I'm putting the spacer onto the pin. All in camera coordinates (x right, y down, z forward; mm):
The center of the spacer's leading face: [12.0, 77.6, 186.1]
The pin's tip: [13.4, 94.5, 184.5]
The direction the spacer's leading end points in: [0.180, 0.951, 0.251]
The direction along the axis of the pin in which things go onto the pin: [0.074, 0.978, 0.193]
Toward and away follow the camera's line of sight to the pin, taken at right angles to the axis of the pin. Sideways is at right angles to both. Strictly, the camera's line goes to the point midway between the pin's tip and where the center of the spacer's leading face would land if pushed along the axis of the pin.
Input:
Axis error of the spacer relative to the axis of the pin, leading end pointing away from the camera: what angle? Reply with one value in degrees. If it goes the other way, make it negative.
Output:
4
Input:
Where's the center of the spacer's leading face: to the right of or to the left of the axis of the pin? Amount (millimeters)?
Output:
0 mm
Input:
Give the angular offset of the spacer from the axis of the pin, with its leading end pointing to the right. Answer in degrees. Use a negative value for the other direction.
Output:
6
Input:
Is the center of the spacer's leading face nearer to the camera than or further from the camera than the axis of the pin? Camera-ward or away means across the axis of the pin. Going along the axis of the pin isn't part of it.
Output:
further
